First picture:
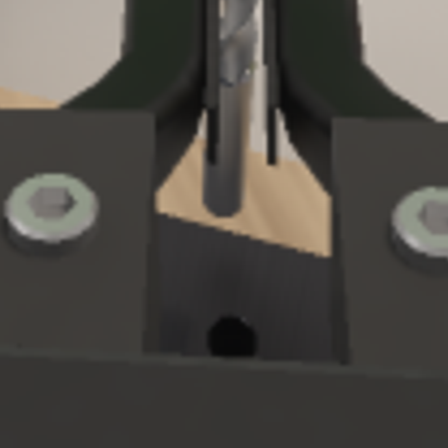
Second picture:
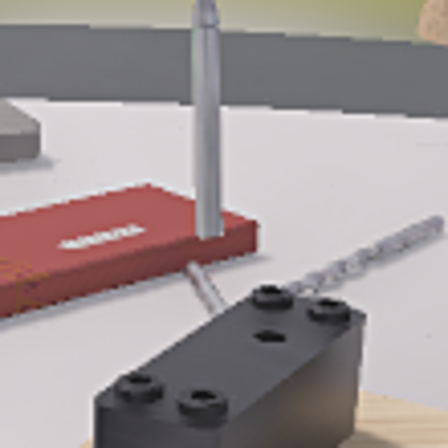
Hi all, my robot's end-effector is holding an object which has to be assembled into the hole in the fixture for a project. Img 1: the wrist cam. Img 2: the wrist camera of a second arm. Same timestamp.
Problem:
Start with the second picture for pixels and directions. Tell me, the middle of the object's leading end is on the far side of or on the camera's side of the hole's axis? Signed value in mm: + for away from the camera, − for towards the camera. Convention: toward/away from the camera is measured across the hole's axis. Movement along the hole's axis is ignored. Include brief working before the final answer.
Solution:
Bottom at (209, 235), hole at (270, 336)
Gap along the axis ≈ 12.9 mm
Pushed straight in, it lands at (204, 328)
Its miss has a component of 3.2 px away from the camera
Scale that way ≈ 2.69 px/mm
Offset = 3.2 / 2.69 = 1.2 mm
Final answer: 1.2
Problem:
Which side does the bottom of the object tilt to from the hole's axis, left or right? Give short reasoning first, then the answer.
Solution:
Bottom at (209, 235)
30 mm back along its center line: (204, 4)
If it were straight, that would be at (222, 7)
The difference has a component of 18.2 px left
At about 8.22 px/mm, that's 18.2 / 8.22 = 2.2 mm
Its top leans asin(2.2 / 30) = 4° that way, so its bottom points right
Final answer: right
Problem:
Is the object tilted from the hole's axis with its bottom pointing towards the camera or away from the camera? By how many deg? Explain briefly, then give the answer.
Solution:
If it were straight, the object would be seen about 72° from end-on
It's seen about 75° from end-on
Its top leans 75 - 72 = 3° away from the camera, so its bottom points towards the camera
Final answer: 3 degrees towards
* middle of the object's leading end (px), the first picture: (223, 199)
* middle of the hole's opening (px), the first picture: (232, 340)
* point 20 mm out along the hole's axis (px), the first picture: (229, 286)
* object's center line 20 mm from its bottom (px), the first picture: (228, 103)
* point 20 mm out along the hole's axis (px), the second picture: (281, 189)
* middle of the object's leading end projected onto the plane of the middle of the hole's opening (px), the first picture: (225, 239)
